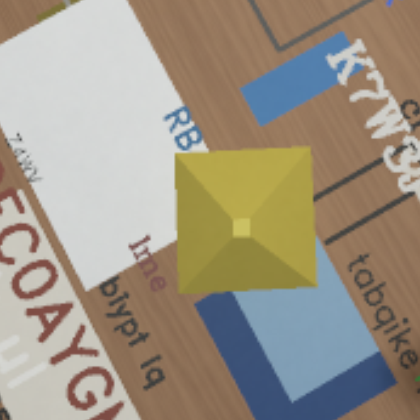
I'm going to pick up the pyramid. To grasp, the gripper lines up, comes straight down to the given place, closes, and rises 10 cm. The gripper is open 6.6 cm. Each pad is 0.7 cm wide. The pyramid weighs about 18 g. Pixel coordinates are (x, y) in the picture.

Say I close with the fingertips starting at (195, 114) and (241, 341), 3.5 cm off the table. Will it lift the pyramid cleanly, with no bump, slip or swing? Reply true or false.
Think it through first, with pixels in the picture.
Way in: clear.
Between the pads: nothing. They close 0.8 cm short of it.
Answer: false
